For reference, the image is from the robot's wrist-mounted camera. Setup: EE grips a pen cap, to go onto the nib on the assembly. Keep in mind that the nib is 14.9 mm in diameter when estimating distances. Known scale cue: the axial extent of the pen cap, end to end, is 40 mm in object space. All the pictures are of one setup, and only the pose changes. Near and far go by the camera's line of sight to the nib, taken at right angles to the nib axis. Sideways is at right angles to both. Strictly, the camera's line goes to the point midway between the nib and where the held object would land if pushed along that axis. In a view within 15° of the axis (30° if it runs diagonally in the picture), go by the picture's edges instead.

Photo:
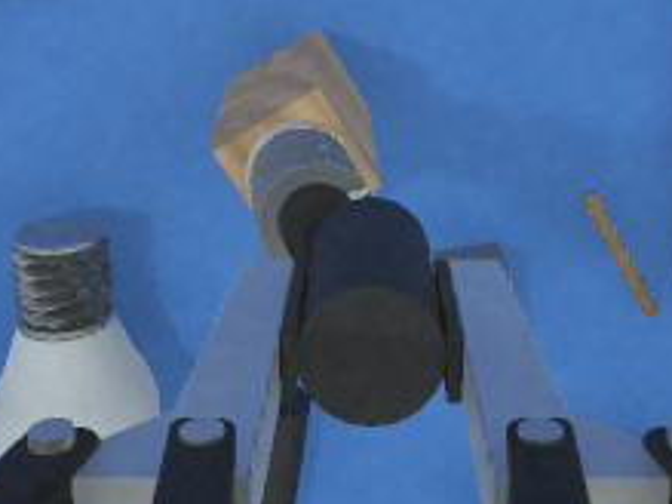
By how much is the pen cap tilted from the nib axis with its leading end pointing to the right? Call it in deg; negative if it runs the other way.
8.7
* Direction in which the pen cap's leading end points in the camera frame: [0.00, -0.17, 0.99]

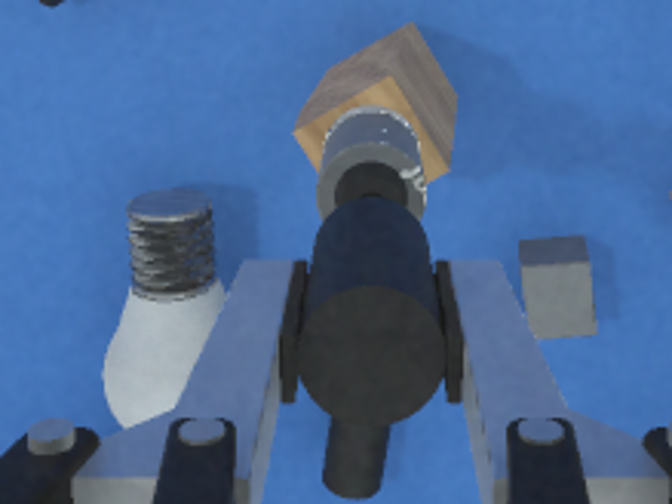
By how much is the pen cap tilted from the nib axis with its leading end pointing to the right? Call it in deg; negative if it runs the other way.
0.0
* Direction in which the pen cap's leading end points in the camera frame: [0.00, -0.17, 0.99]

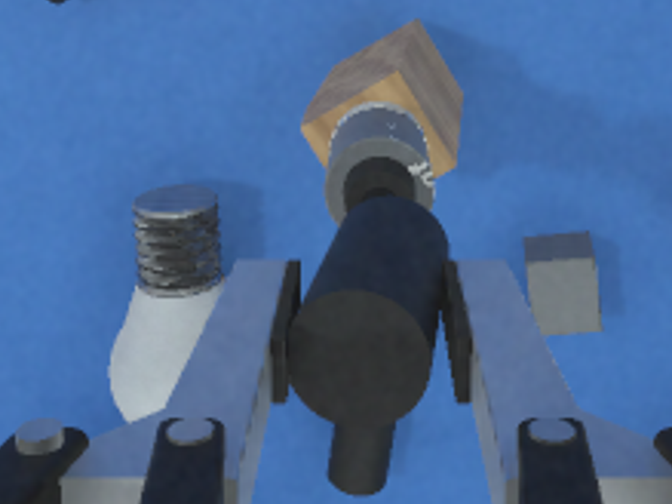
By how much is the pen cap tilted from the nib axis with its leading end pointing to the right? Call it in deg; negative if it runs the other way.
7.8
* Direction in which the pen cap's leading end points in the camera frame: [0.13, -0.19, 0.97]

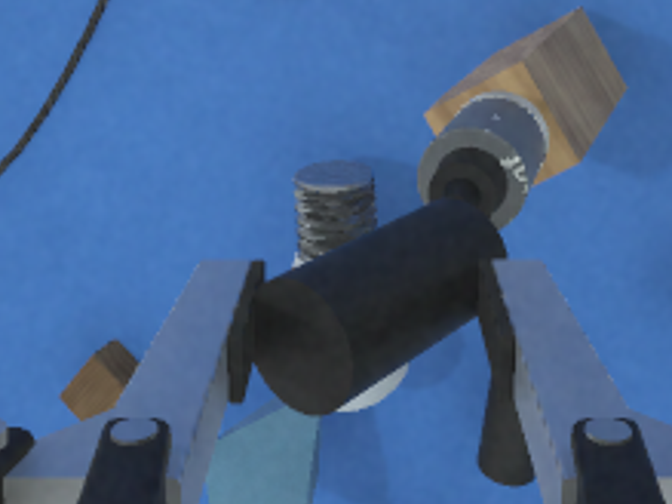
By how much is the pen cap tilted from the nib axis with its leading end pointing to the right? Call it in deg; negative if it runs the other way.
18.4
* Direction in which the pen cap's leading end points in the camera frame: [0.62, -0.18, 0.77]

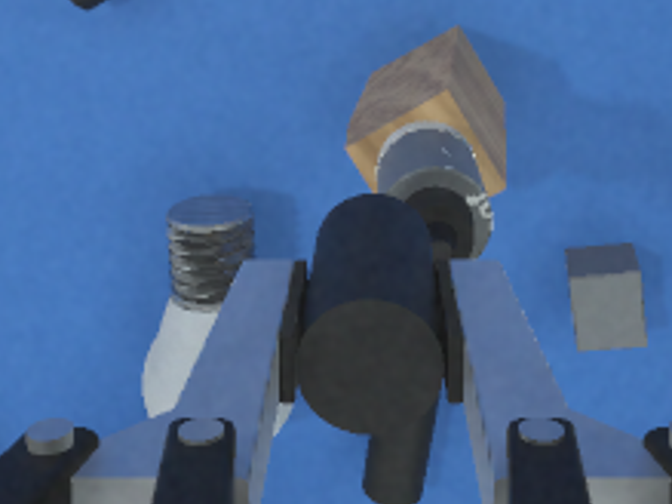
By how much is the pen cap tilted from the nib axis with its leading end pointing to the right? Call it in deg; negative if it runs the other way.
0.6
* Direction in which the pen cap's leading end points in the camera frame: [0.02, -0.23, 0.97]

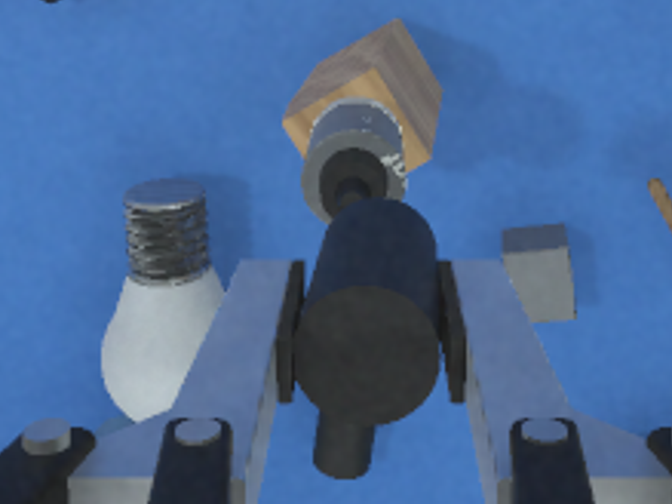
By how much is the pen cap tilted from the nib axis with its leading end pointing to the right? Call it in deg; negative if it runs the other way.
3.0
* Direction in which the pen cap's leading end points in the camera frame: [0.05, -0.17, 0.98]

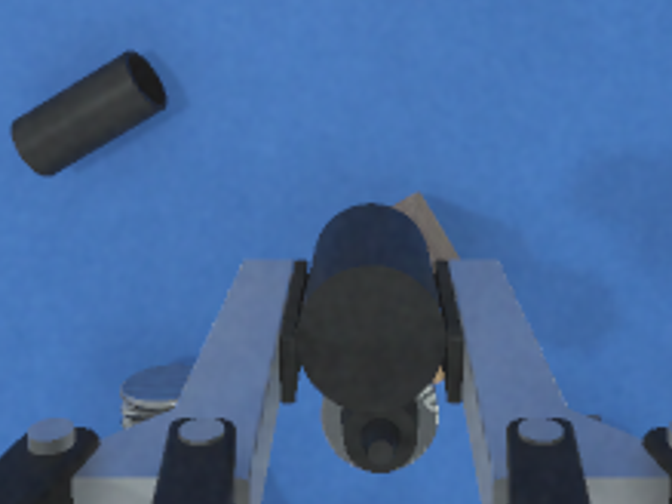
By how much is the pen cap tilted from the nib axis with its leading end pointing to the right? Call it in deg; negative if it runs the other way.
0.0
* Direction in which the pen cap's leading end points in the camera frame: [0.00, -0.07, 1.00]

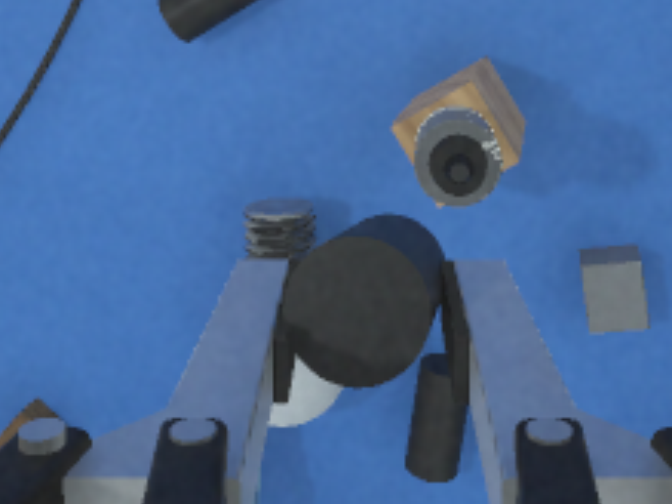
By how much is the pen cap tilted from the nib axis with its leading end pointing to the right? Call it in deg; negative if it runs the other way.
3.8
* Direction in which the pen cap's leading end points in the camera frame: [0.13, 0.07, 0.99]
